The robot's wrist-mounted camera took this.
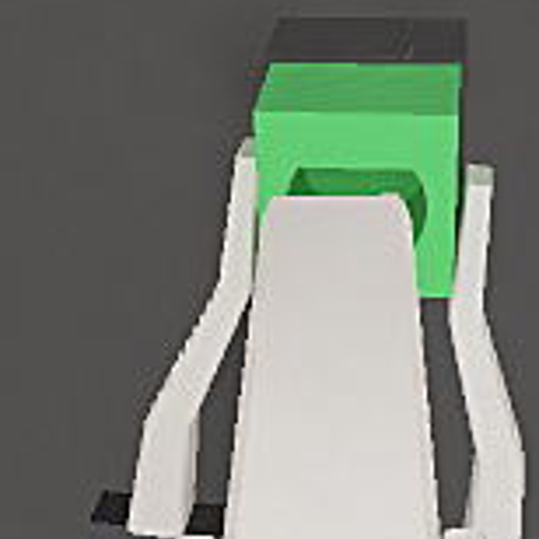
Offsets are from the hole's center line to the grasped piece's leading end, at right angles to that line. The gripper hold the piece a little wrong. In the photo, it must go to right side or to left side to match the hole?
Right side
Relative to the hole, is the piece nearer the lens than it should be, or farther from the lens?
Nearer
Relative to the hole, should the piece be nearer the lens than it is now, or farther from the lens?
Farther
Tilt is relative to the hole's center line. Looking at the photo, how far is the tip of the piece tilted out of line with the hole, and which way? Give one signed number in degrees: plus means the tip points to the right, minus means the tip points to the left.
-4°
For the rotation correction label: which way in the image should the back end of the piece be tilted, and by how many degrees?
Left, 4°
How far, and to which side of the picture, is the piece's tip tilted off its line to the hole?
4° to the left
